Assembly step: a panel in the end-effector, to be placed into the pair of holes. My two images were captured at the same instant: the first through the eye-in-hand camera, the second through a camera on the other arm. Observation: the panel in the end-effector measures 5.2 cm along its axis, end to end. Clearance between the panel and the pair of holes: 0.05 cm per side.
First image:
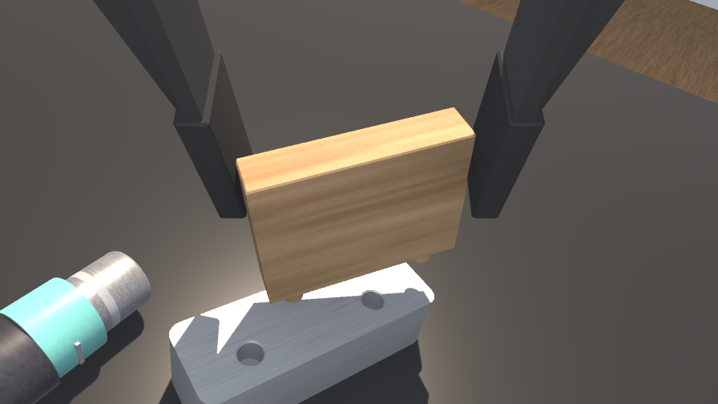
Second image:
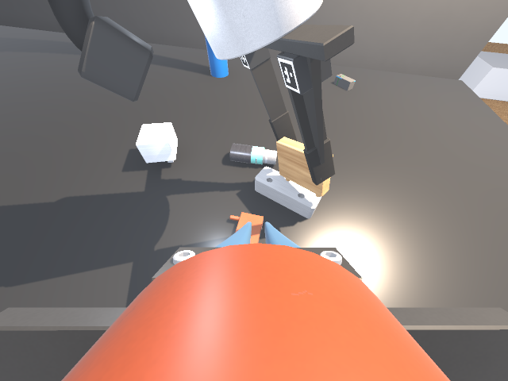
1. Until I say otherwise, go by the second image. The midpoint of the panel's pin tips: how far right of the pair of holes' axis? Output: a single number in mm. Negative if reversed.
19.0
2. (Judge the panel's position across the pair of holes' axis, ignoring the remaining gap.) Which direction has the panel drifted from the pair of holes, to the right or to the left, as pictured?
It has drifted to the right.
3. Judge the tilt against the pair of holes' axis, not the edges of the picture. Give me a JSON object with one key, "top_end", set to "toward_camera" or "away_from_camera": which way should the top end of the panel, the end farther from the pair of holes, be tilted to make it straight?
{"top_end": "toward_camera"}
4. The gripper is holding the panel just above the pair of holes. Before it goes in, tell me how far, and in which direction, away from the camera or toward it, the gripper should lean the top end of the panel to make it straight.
3.4 degrees, toward the camera
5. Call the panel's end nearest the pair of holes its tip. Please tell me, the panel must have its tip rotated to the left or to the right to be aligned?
To the left.
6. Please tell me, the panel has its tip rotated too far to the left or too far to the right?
Too far to the right.
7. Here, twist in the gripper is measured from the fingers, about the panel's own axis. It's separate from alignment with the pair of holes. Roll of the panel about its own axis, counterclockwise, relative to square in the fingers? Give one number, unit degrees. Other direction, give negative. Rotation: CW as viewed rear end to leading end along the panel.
20.5
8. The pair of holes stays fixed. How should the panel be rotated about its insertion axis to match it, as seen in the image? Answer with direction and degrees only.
counterclockwise 13.9 degrees
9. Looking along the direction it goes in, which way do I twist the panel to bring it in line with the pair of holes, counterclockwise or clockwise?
Twist it 13.9° counterclockwise.
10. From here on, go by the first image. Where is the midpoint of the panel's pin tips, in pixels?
[358, 275]
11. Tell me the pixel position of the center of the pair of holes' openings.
[316, 324]
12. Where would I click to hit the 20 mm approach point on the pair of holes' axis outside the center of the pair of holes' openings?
[326, 277]
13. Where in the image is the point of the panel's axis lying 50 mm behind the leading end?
[358, 151]
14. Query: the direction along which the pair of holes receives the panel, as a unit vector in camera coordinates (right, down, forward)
[-0.19, 0.76, 0.62]
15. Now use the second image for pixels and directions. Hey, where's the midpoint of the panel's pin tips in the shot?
[302, 187]
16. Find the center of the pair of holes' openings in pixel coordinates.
[285, 187]
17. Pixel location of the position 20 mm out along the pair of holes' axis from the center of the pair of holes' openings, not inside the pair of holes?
[287, 175]
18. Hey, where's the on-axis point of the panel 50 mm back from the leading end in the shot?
[302, 149]
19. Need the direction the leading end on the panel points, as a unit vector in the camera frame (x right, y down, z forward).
[0.15, 0.70, 0.70]
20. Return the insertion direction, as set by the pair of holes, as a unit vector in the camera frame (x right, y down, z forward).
[-0.04, 0.61, 0.79]
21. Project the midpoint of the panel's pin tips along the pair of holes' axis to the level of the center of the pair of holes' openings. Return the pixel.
[301, 190]
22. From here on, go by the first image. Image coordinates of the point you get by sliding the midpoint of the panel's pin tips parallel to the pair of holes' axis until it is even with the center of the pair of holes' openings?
[355, 288]
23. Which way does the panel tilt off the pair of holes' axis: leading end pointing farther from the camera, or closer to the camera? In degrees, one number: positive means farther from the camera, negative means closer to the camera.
9.2
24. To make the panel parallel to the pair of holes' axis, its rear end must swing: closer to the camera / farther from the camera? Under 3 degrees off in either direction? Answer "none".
farther
